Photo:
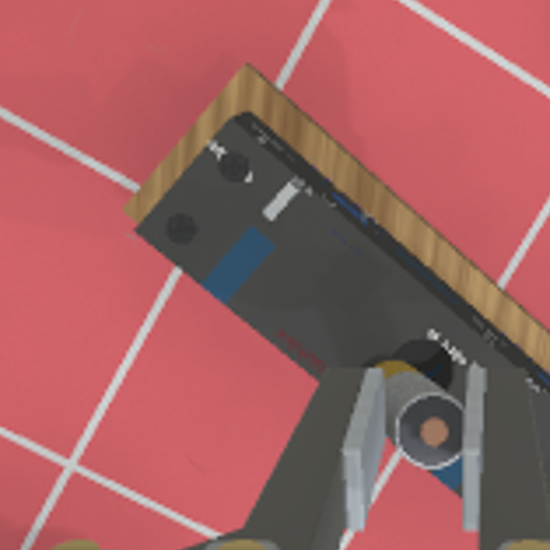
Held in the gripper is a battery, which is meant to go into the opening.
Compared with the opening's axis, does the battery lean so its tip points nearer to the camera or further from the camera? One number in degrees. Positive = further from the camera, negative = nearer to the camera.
+7
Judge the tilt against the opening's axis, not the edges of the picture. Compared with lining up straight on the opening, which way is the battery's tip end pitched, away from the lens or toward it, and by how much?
Away from the lens, 7°
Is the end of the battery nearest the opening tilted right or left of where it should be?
left
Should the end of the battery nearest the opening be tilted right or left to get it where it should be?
right
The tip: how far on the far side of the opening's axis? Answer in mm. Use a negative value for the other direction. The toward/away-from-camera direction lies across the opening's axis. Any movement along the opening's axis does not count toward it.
+1
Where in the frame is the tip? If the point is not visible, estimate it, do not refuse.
(384, 384)
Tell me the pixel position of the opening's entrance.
(421, 370)
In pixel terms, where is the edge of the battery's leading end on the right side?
(413, 380)
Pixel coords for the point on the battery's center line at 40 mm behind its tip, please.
(427, 425)
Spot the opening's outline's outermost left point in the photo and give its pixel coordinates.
(388, 374)
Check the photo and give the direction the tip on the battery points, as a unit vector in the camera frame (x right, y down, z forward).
[-0.25, -0.14, 0.96]
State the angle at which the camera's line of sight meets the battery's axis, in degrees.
12°
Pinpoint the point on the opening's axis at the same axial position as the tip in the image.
(422, 374)
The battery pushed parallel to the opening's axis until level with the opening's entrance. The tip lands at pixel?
(384, 381)
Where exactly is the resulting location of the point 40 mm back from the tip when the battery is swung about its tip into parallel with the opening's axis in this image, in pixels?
(388, 463)
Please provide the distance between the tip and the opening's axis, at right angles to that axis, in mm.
7 mm
